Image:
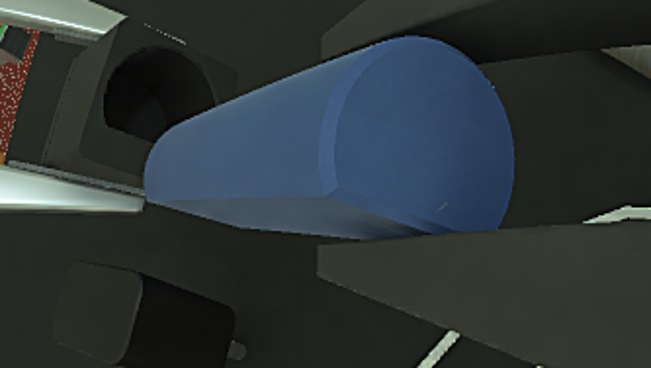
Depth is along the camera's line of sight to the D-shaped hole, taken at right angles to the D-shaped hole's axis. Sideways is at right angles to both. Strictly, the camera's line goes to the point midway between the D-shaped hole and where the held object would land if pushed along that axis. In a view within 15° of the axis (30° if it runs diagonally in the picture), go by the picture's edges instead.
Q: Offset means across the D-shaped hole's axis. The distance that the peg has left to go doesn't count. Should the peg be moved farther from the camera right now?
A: No
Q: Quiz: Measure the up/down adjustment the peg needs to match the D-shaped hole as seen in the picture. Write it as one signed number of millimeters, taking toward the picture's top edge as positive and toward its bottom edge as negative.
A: +19.6 mm
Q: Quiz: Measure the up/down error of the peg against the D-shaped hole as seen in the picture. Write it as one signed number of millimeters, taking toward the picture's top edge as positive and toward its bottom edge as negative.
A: -19.6 mm
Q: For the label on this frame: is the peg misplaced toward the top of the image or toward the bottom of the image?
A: Bottom
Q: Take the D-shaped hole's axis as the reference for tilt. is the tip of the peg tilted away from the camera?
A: yes
